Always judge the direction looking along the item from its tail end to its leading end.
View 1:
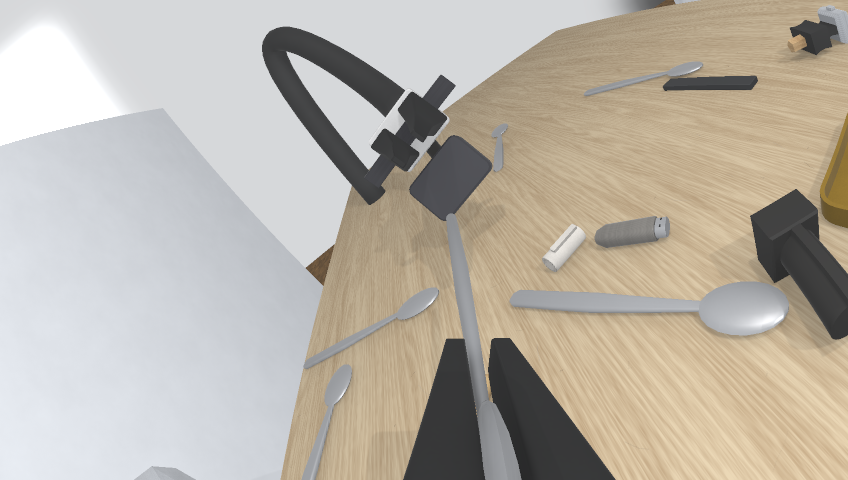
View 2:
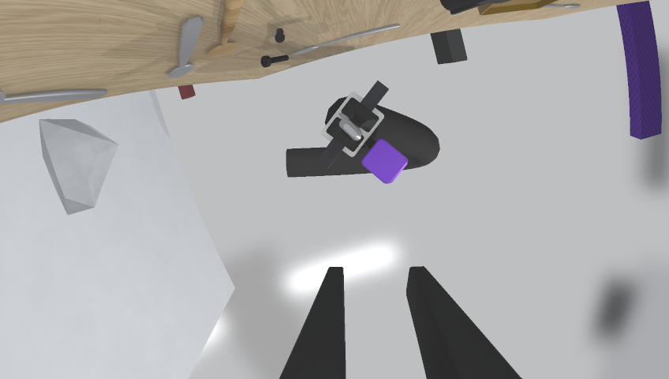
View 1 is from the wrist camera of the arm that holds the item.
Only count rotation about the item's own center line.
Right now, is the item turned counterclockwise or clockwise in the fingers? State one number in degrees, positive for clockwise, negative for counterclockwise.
-6
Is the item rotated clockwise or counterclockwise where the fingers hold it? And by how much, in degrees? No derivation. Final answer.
Counterclockwise, 6 degrees
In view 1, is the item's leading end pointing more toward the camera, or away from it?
Away
